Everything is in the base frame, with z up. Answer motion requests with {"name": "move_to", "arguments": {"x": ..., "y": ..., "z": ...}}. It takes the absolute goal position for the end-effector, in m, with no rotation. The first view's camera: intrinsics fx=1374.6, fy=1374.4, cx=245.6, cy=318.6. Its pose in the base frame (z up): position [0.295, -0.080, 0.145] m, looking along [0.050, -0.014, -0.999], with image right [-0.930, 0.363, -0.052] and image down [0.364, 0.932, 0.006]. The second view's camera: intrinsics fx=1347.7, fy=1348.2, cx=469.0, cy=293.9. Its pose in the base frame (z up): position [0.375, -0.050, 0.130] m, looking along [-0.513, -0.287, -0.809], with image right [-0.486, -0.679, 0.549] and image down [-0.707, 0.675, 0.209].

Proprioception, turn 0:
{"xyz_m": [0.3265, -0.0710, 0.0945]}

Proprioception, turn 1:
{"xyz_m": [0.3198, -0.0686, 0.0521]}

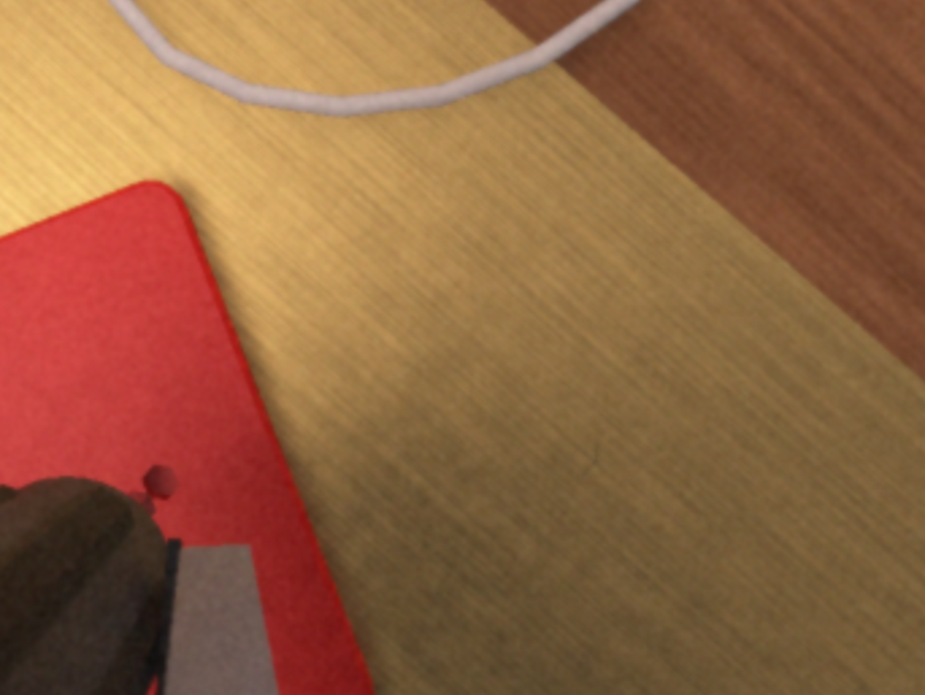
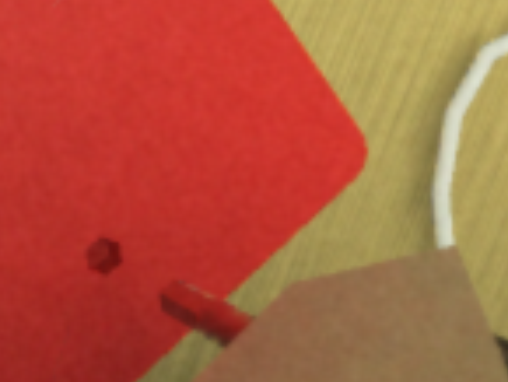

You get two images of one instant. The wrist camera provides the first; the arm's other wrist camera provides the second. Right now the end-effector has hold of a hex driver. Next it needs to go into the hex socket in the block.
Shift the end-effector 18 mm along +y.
{"name": "move_to", "arguments": {"x": 0.3198, "y": -0.0506, "z": 0.0521}}
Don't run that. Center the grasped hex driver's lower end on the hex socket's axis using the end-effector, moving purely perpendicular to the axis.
{"name": "move_to", "arguments": {"x": 0.3200, "y": -0.0686, "z": 0.0521}}
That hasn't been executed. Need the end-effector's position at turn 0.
[0.3265, -0.0710, 0.0945]
